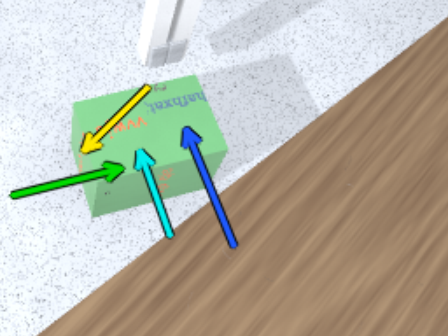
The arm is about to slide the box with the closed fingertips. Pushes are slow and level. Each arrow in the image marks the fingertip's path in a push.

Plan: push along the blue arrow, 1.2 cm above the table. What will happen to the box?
It slides, and turns counterclockwise by about 45° (seen from above).
